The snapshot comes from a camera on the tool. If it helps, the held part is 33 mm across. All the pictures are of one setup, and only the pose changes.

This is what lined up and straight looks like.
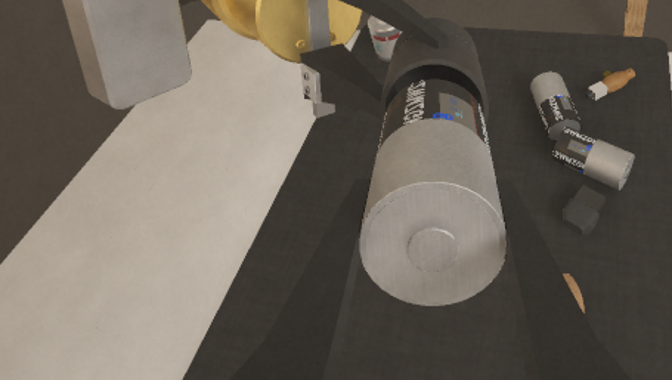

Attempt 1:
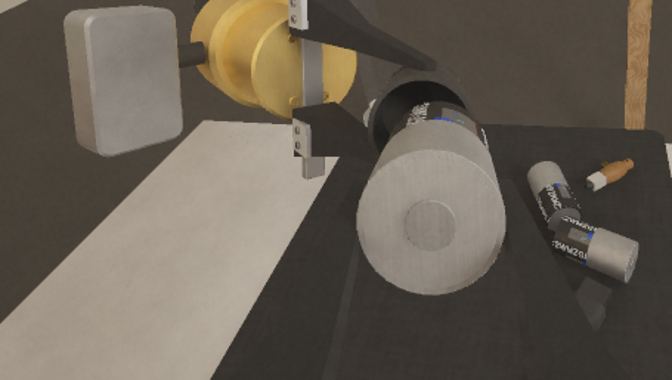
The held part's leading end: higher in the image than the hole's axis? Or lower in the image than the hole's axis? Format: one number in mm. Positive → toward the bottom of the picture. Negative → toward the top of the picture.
4.8
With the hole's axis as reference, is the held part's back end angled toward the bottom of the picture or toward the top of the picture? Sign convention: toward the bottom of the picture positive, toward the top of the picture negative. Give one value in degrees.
0
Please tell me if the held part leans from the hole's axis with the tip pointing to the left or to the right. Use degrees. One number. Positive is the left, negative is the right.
-2
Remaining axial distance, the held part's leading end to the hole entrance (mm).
Hard to tell from nearly end-on: about 0 to 16 mm. A look from the side would help.

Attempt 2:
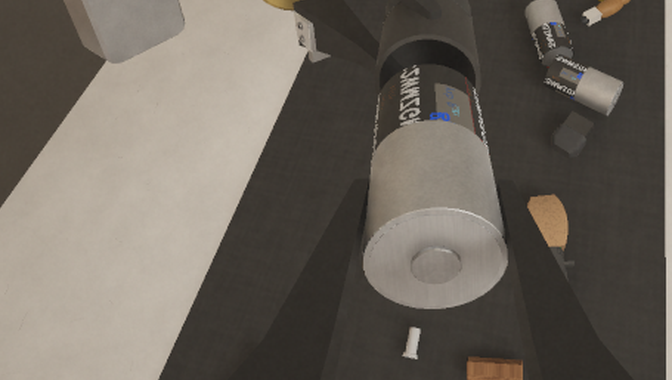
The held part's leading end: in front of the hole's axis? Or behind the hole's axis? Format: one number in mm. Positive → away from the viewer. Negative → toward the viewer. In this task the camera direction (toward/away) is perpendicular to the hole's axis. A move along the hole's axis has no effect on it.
-2.1
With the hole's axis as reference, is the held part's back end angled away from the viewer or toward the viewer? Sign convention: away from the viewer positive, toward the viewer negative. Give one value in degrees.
0
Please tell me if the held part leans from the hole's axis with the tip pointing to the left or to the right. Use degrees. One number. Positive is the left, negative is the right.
2
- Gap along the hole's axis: 18.9 mm

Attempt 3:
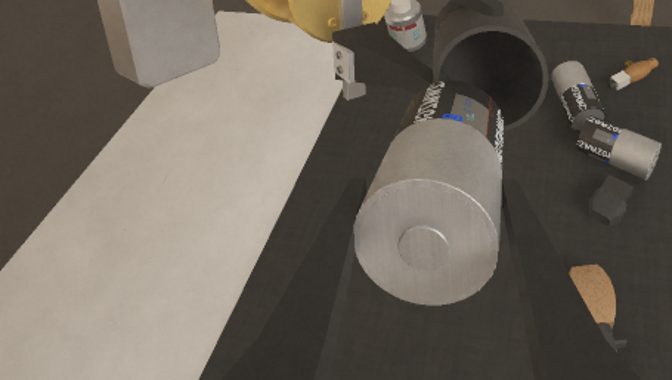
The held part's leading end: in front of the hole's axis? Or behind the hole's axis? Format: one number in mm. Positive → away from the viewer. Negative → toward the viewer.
11.8
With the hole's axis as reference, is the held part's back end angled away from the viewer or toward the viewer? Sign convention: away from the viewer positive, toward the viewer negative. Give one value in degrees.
-2
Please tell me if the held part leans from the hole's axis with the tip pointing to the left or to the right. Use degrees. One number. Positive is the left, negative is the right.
-8
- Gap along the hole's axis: 5.6 mm

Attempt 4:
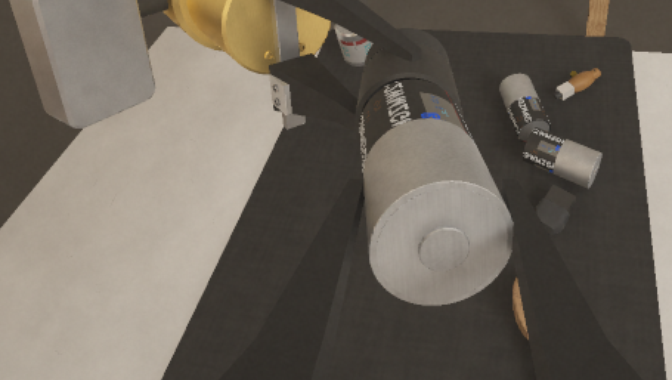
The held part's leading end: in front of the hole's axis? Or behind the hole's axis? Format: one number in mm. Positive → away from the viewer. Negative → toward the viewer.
-4.5
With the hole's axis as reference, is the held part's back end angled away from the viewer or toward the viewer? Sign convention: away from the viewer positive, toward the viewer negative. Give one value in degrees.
0
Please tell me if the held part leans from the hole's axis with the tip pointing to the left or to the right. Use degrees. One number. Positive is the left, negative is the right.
6
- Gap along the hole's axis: 10.7 mm

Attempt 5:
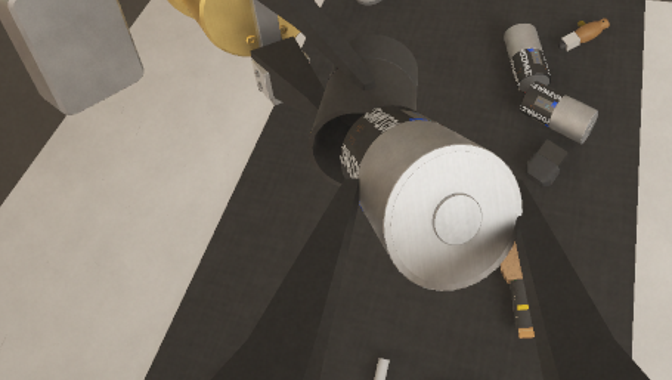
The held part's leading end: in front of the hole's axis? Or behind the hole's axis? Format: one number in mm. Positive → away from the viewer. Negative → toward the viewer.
-13.0
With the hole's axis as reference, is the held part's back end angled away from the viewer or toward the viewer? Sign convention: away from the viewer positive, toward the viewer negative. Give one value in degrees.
-29
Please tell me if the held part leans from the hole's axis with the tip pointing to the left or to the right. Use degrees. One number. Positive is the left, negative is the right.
14
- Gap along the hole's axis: 14.7 mm

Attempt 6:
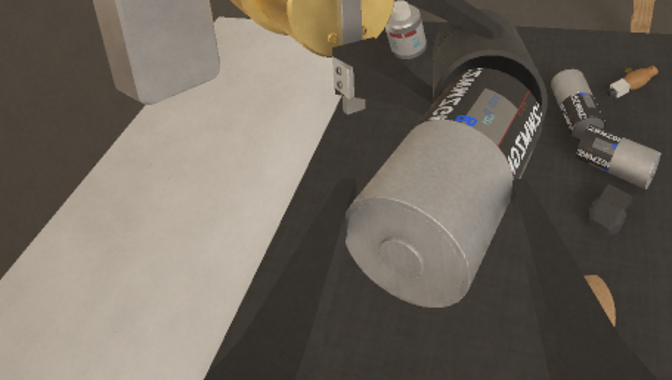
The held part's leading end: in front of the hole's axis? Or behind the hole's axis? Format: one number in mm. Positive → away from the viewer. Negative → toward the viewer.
-0.1
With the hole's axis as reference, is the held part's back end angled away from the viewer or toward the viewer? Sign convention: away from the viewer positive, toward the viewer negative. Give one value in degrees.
4
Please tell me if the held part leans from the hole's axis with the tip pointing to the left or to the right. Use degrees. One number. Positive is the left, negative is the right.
-27
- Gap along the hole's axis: 7.3 mm

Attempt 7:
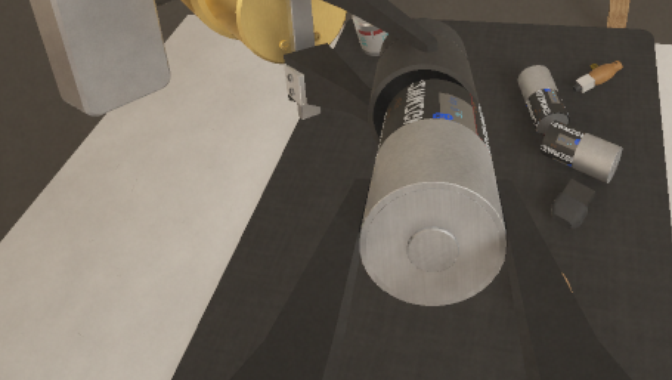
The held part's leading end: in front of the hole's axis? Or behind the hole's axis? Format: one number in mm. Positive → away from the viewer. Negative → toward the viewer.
0.4
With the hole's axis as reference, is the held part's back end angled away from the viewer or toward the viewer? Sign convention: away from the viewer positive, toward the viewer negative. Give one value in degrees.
-1
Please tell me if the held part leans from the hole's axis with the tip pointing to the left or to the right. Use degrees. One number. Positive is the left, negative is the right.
-2
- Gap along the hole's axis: 5.8 mm
